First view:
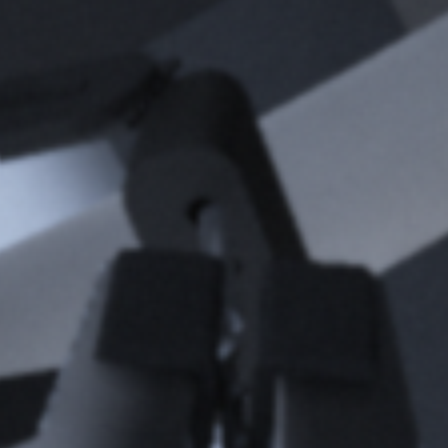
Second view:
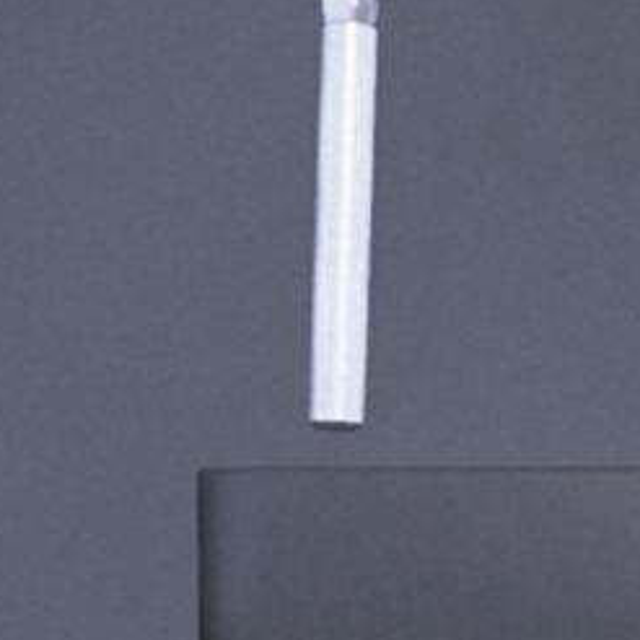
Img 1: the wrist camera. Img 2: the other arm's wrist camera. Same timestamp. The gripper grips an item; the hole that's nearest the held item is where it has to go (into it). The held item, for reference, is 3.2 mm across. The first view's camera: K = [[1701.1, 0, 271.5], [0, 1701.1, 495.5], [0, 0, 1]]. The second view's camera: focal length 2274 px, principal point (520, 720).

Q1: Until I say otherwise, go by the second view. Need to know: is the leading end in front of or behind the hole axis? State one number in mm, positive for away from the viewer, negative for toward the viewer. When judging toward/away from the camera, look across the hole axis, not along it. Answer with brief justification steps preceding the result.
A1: The second view: leading end at (335, 428), hole at (334, 469)
The first view: leading end at (214, 217), hole at (202, 212)
Let g be the gap along the axis, d the offset away from the second view's camera, and s the offset to the right in the second view
s ≈ 0.1 mm
In the second view it looks 2.3 mm out along the axis: 1.0 g - 0.02 d = 2.3
In the first view it looks 1.3 mm across the axis (right is positive): 0.85 d + 0.53 s = 1.3
Solving: g = 2.3 mm, d = 1.5 mm
So: 1.5

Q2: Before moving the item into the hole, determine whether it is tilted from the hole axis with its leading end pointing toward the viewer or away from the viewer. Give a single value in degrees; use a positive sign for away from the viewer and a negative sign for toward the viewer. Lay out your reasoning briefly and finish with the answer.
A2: Leading end at (335, 428)
20 mm back along its center line: (347, 76)
If it were straight, that would be at (333, 69)
The difference has a component of 5.4 px away from the viewer
At about 3.44 px/mm, that's 5.4 / 3.44 = 1.6 mm
Its back end leans asin(1.6 / 20) = 5° that way, so its leading end points toward the viewer
So: -5
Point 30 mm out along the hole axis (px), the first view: (185, 352)
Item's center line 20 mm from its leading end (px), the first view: (224, 308)
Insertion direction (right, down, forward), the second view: [0.00, 1.00, 0.09]
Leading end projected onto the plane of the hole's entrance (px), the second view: (336, 470)
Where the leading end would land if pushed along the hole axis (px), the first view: (215, 208)

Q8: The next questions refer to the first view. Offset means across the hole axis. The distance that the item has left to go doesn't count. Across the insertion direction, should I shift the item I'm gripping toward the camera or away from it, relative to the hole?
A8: I should shift it away from the camera.

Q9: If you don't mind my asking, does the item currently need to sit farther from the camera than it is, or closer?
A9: farther
